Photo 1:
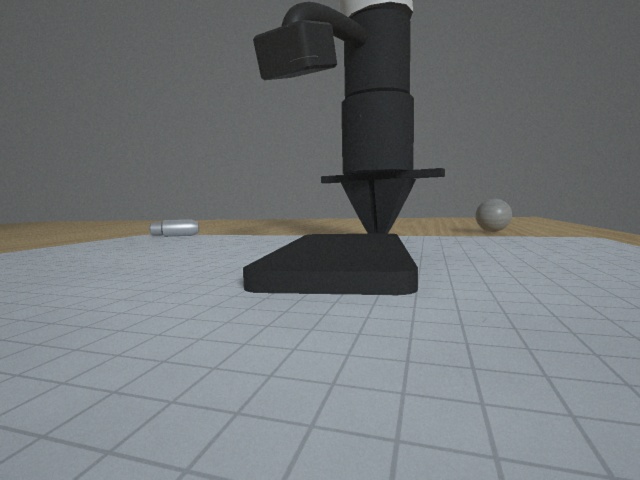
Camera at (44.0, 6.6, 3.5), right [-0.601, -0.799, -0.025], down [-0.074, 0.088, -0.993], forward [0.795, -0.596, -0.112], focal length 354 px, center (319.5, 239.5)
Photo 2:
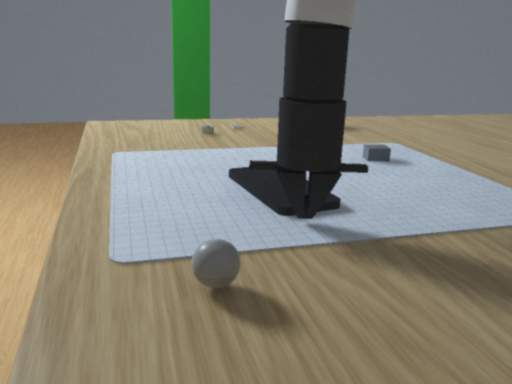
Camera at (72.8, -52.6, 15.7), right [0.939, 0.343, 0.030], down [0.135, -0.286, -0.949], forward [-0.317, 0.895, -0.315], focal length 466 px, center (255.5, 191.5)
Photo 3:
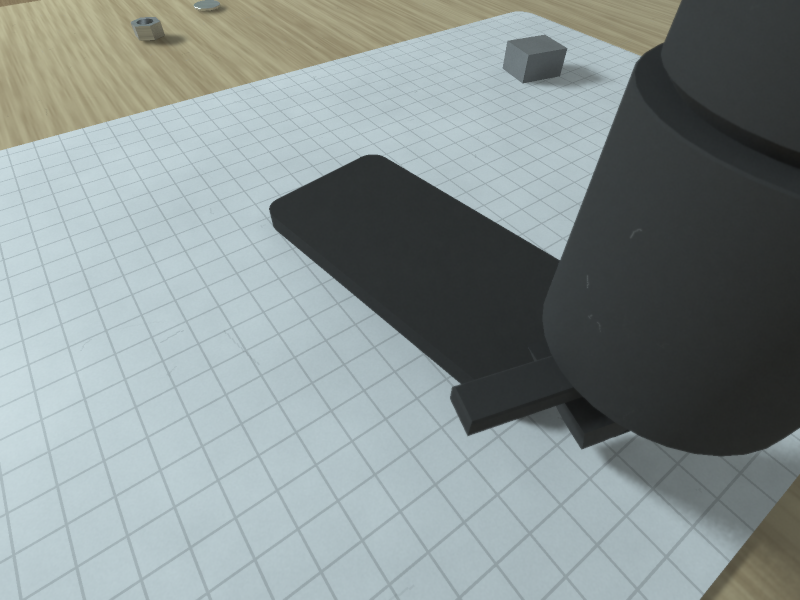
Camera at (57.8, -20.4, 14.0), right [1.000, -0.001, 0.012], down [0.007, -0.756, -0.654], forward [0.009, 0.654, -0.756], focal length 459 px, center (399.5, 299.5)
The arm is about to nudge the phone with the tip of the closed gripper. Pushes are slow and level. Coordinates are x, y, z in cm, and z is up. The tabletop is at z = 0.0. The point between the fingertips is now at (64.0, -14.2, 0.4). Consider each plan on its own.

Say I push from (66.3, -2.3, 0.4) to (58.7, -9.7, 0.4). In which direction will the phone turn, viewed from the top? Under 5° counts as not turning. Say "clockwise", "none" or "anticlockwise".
clockwise

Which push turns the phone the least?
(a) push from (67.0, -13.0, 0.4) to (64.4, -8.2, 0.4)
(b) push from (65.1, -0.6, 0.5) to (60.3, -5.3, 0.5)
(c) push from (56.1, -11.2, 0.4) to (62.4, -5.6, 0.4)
(b)

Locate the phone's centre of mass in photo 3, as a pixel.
(427, 256)

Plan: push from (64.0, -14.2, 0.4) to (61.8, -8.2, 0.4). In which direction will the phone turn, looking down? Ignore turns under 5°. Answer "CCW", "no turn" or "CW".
CCW

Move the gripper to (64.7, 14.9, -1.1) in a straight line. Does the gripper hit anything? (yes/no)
yes

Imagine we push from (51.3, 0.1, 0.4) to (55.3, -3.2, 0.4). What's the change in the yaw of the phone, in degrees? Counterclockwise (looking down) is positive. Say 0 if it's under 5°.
0

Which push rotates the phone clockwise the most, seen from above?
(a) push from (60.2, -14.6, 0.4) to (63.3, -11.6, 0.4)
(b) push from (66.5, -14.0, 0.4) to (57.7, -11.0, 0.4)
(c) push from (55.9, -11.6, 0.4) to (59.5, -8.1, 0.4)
(b)

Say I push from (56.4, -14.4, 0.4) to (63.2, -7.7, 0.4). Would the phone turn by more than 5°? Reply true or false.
true

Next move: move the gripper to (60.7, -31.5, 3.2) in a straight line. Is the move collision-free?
No.
